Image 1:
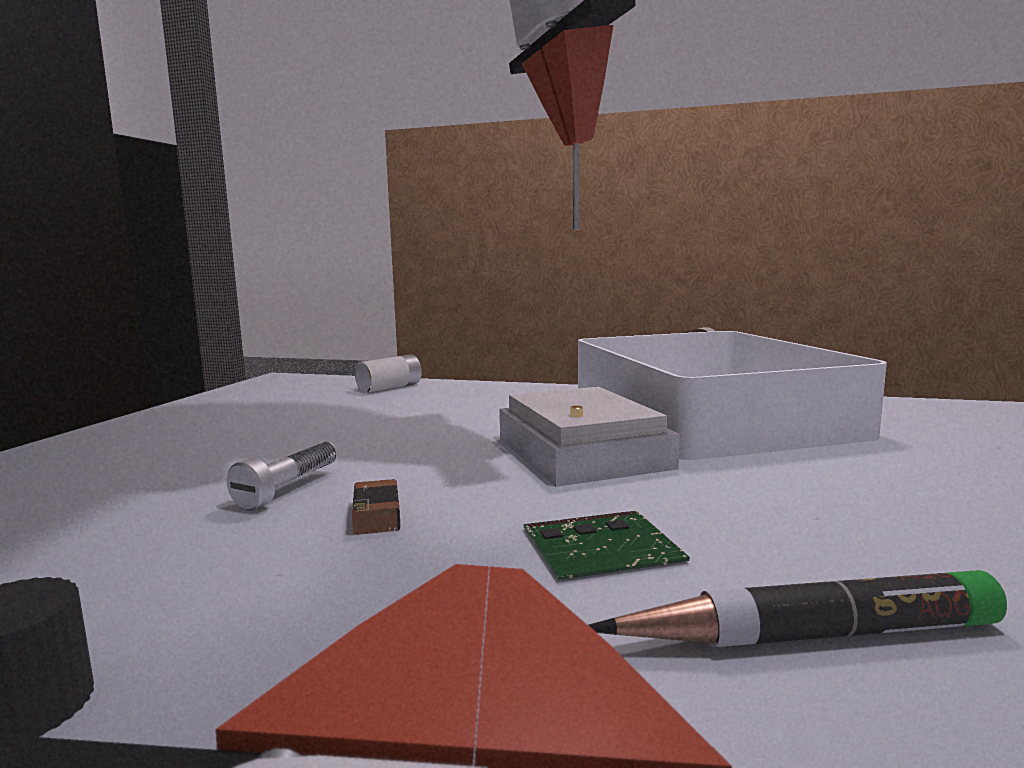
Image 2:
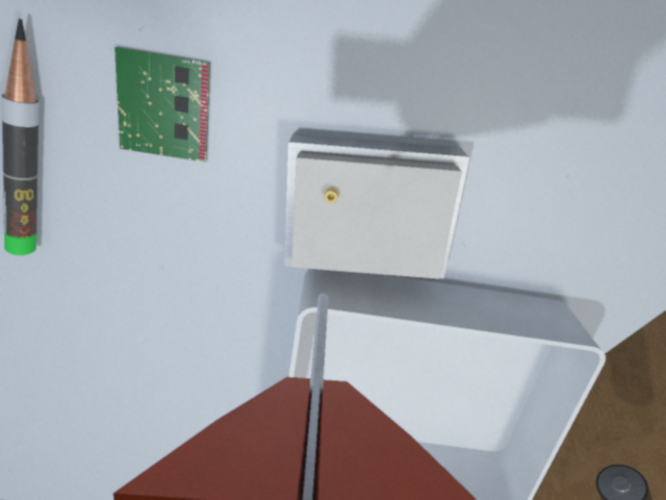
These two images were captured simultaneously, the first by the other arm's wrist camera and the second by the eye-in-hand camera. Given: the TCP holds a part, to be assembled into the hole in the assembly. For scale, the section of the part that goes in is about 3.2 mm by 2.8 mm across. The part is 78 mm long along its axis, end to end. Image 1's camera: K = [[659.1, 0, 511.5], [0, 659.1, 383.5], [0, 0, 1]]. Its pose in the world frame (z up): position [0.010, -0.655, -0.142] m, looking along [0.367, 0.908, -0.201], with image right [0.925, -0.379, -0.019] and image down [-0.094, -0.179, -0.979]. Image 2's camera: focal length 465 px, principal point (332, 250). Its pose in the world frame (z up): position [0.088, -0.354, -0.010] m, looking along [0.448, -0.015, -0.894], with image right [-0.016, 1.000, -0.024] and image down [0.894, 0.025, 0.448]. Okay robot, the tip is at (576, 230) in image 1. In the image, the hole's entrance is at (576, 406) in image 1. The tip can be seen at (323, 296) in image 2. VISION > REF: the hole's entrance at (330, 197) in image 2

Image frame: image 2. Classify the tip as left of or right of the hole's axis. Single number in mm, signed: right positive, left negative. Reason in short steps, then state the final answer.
Tip at (323, 296), hole at (330, 197)
Gap along the axis ≈ 89.6 mm
Pushed straight in, it lands at (331, 197)
Its miss has a component of 0.4 px right
Scale that way ≈ 2.07 px/mm
Offset = 0.4 / 2.07 = 0.2 mm
=> 0.2
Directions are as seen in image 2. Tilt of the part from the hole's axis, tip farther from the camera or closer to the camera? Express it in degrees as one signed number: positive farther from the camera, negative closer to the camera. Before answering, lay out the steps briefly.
Tip at (323, 296)
50 mm back along its center line: (313, 421)
If it were straight, that would be at (313, 421)
The difference has a component of 0.3 px closer to the camera
At about 3.38 px/mm, that's 0.3 / 3.38 = 0.1 mm
Its rear end leans asin(0.1 / 50) = 0° that way
=> 0
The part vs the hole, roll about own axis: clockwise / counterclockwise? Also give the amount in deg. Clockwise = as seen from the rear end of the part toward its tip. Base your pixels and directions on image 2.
Can't tell exactly from this view: probably between 23 degrees clockwise and 16 degrees counterclockwise. I'd look again from closer, or from another side.
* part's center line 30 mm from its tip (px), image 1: (576, 166)
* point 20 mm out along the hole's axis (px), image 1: (576, 368)
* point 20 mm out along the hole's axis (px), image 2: (329, 212)
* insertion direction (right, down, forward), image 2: [0.02, -0.45, 0.89]
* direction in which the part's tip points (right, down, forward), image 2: [0.02, -0.45, 0.89]
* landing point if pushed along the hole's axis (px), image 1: (576, 406)
